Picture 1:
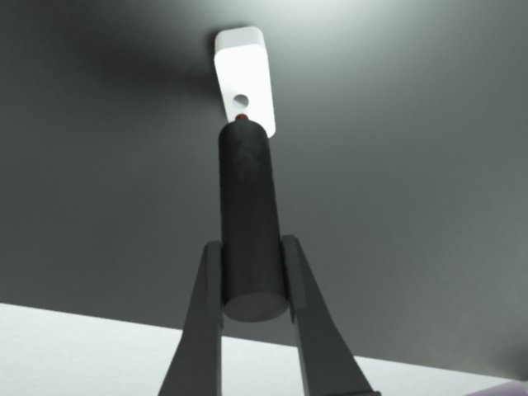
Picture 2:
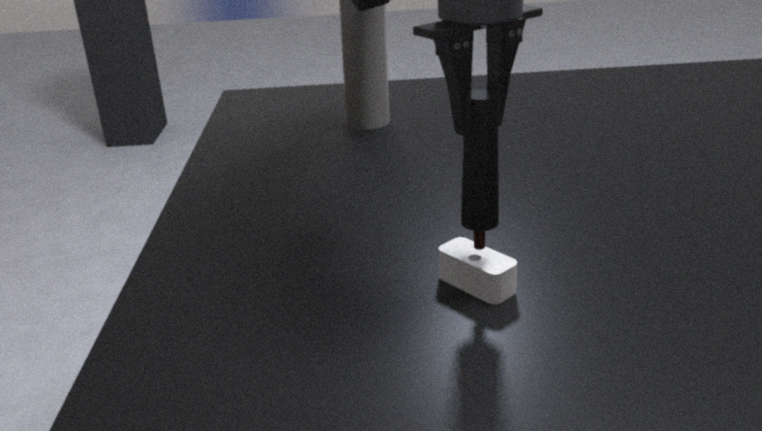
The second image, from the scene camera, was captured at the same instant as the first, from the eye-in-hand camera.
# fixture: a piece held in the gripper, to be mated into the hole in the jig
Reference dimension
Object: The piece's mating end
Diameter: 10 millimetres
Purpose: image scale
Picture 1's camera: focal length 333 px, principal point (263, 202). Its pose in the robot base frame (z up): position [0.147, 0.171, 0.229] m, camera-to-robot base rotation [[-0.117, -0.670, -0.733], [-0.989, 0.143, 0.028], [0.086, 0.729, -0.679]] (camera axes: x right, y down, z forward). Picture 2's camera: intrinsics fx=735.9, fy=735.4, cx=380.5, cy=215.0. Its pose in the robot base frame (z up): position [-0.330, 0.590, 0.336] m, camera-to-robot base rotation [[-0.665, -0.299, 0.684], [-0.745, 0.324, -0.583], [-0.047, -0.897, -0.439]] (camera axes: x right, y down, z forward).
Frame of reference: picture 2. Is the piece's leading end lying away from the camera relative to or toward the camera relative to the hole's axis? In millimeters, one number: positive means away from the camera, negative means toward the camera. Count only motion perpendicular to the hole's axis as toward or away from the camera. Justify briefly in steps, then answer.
Picture 2: tip at (479, 247), hole at (474, 257)
Picture 1: tip at (241, 119), hole at (241, 101)
Let g be the gap along the axis, d the offset away from picture 2's camera, and s the offset to the right in picture 2
s ≈ 3.7 mm
In picture 2 it looks 8.5 mm out along the axis: 0.87 g + 0.49 d = 8.5
In picture 1 it looks 11.0 mm out along the axis: 0.5 g - 0.63 d + 0.59 s = 11.0
Solving: g = 12.2 mm, d = -4.3 mm
So: -4.3
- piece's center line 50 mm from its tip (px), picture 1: (245, 170)
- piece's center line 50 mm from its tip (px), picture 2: (480, 192)
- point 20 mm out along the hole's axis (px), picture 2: (475, 236)
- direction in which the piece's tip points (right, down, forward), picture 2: [0.05, 0.90, 0.44]
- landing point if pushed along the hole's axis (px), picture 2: (479, 260)
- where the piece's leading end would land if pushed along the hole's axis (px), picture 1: (241, 109)
